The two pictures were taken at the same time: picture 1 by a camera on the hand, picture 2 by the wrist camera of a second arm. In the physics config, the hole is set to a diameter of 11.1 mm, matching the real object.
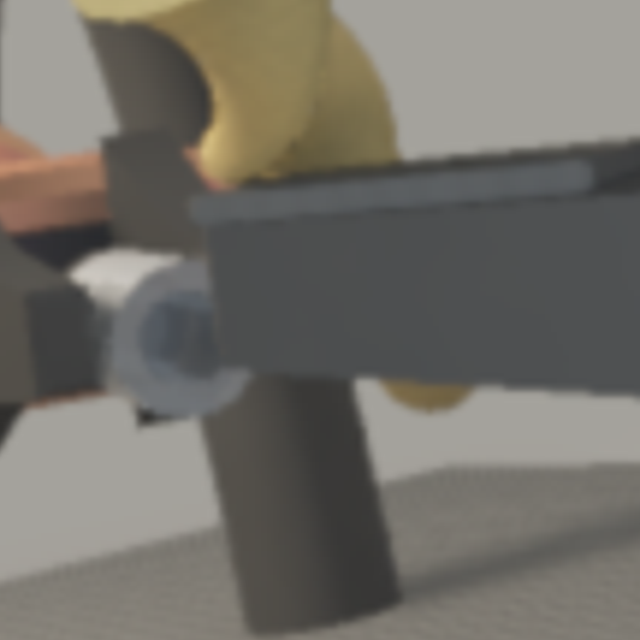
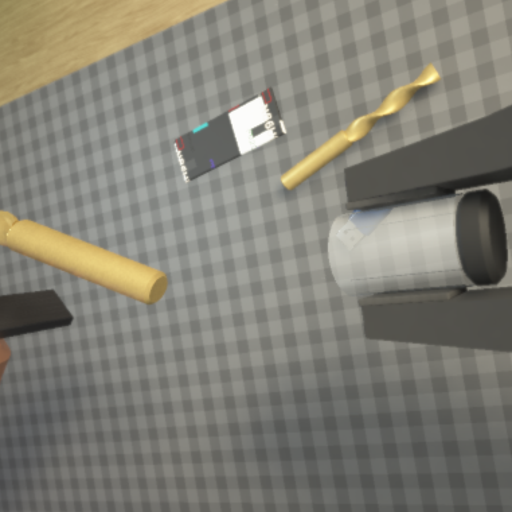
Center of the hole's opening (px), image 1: (186, 339)
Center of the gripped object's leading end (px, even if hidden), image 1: (431, 358)
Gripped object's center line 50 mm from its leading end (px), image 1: (356, 230)
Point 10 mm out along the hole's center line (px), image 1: (215, 347)
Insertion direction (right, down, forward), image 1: [-0.32, -0.02, 0.95]
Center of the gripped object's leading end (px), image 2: (158, 289)
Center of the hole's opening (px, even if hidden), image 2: (350, 255)
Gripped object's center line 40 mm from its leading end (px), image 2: (33, 240)
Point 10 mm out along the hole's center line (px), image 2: (312, 260)
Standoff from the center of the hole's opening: 60.0 mm
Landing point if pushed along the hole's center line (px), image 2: (345, 268)
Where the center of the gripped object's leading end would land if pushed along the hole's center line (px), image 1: (204, 309)
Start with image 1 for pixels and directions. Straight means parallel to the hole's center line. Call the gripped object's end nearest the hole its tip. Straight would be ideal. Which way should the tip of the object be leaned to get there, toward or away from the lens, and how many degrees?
Toward the lens, 32.9°
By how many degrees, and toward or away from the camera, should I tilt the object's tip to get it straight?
32.9 degrees, toward the camera.
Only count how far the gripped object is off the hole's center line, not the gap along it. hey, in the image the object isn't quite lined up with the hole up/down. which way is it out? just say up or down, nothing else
up
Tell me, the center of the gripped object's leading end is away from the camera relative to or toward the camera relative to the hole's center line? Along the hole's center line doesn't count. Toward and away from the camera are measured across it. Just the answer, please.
Away
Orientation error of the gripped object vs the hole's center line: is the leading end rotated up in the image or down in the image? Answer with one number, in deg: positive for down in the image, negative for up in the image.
+6.9
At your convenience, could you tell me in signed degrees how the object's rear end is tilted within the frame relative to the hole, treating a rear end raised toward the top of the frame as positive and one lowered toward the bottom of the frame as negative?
+6.9°
